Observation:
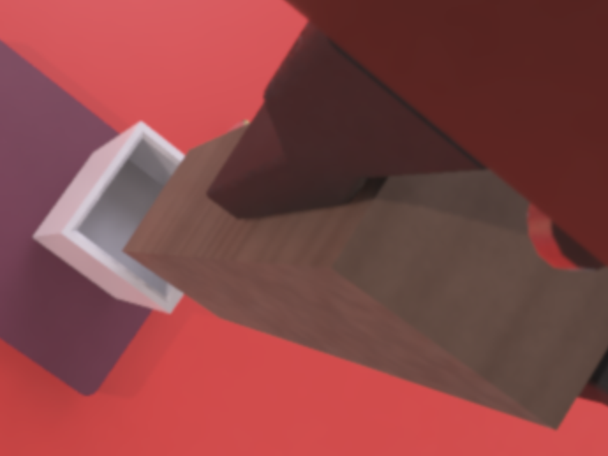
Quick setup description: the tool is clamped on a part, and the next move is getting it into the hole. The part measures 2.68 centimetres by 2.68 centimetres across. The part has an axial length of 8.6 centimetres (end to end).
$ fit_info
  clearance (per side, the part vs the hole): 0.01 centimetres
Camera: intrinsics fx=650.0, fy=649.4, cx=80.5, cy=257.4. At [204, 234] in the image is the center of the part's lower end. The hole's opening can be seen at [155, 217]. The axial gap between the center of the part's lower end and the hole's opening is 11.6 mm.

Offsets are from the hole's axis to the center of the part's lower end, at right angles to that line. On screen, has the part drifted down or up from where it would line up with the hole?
Down
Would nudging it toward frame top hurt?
No
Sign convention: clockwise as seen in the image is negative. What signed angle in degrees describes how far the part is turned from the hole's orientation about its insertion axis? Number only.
2
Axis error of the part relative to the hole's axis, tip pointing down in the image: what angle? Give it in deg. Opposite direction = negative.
-1
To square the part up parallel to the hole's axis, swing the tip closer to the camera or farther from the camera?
Closer
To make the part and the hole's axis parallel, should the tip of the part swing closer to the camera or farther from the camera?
Closer
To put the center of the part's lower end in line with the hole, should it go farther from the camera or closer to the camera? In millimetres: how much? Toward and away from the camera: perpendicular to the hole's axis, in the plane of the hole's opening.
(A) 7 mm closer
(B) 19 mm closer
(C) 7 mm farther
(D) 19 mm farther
A
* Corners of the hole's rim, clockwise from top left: [143, 137], [230, 206], [167, 298], [76, 230]
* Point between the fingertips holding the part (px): [357, 226]
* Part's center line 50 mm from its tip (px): [320, 231]
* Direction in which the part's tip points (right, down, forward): [-0.15, -0.03, 0.99]
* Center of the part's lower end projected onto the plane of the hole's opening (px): [185, 235]
